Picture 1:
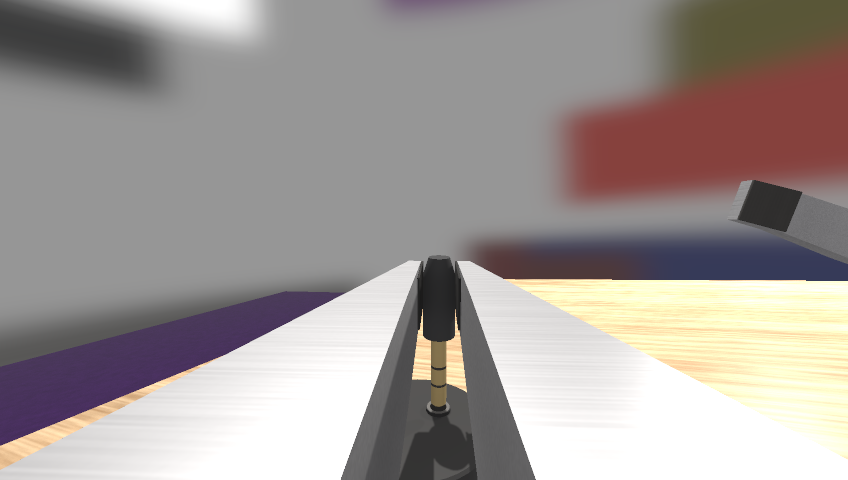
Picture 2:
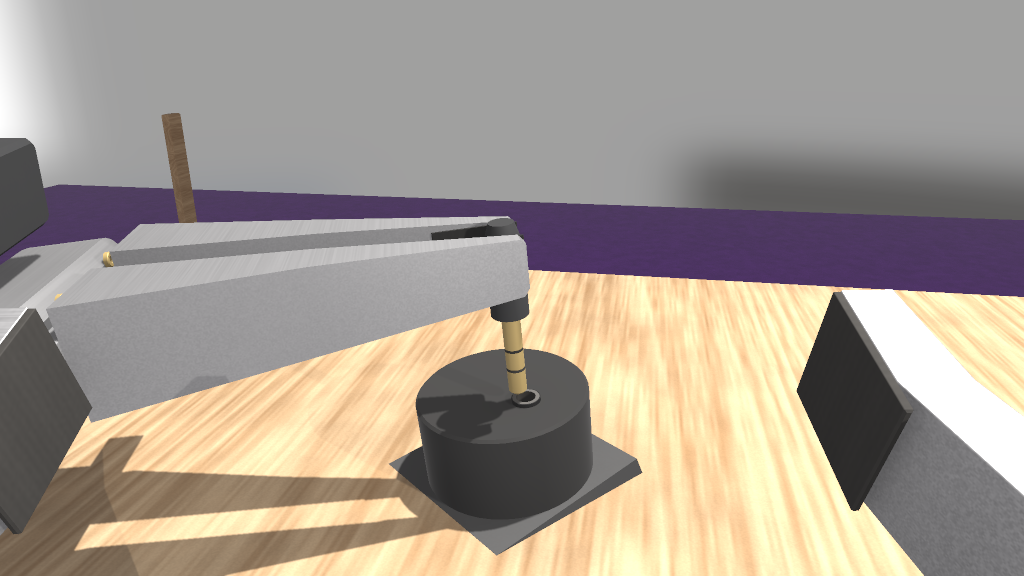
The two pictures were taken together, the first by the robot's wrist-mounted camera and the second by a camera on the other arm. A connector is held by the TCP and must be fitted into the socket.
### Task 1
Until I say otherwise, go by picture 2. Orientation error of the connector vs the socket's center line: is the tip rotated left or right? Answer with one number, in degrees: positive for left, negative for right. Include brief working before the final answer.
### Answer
Tip at [518, 390]
50 mm back along its center line: [504, 257]
If it were straight, that would be at [504, 257]
The difference has a component of 0.0 px left
At about 3.13 px/mm, that's 0.0 / 3.13 = 0.0 mm
Its back end leans asin(0.0 / 50) = 0° that way
Answer: 0
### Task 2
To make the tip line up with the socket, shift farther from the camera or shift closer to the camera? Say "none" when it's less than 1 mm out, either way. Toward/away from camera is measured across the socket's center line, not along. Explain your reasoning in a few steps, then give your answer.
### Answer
Picture 2: tip at [518, 390], socket at [525, 396]
Picture 1: tip at [438, 403], socket at [438, 406]
Let g be the gap along the axis, d the offset away from picture 2's camera, and s the offset to the right in picture 2
s ≈ -2.4 mm
In picture 2 it looks 2.2 mm out along the axis: 0.84 g + 0.54 d = 2.2
In picture 1 it looks 0.1 mm across the axis (right is positive): -0.99 d + 0.11 s = 0.1
Solving: g = 2.9 mm, d = -0.4 mm
Answer: none
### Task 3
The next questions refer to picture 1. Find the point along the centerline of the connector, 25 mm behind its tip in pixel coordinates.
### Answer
[438, 346]
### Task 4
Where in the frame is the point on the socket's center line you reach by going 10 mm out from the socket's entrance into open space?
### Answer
[438, 384]
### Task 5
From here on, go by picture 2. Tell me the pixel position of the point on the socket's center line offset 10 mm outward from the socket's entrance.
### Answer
[523, 371]
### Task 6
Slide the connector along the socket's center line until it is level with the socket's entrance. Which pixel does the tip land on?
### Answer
[519, 397]
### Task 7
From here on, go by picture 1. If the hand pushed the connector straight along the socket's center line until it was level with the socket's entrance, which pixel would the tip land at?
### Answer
[438, 410]
